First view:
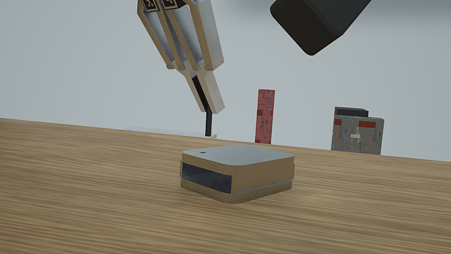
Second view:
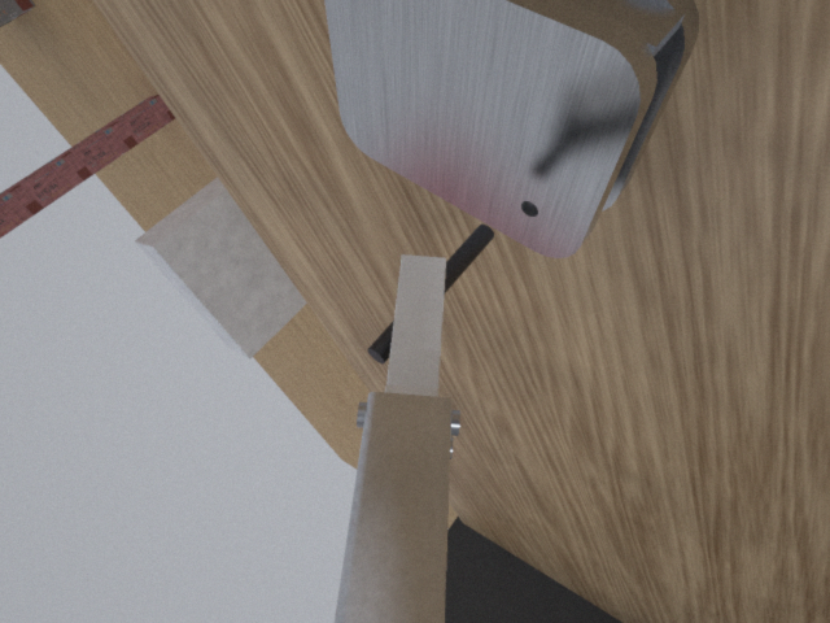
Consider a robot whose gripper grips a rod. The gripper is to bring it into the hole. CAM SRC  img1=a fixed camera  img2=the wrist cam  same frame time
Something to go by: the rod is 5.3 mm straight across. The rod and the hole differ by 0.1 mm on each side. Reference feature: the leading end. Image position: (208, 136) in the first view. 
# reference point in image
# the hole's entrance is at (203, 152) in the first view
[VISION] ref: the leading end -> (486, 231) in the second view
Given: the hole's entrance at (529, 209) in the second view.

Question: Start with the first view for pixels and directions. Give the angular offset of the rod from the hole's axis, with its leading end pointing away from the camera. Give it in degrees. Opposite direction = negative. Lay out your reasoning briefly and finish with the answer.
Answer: If it were straight, the rod would be seen about 82° from end-on
It's seen about 82° from end-on
Its tail end leans 82 - 82 = 0°
Answer: 0
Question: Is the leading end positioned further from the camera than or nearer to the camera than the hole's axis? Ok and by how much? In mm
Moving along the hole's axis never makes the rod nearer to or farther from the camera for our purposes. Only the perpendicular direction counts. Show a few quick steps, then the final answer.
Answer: The first view: leading end at (208, 136), hole at (203, 152)
The second view: leading end at (486, 231), hole at (529, 209)
Let g be the gap along the axis, d the offset away from the first view's camera, and s the offset to the right in the first view
s ≈ 3.7 mm
In the first view it looks 14.5 mm out along the axis: 0.98 g + 0.19 d = 14.5
In the second view it looks -4.9 mm across the axis (right is positive): -0.45 d - 0.89 s = -4.9
Solving: g = 14.1 mm, d = 3.6 mm
Answer: 3.6 mm further
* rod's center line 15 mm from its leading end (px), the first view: (209, 118)
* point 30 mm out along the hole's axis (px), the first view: (204, 118)
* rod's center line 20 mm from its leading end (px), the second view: (443, 280)
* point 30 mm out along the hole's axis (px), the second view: (468, 279)
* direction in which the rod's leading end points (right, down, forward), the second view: [0.61, -0.68, 0.40]
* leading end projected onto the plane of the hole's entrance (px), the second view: (513, 200)
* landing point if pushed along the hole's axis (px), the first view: (207, 152)
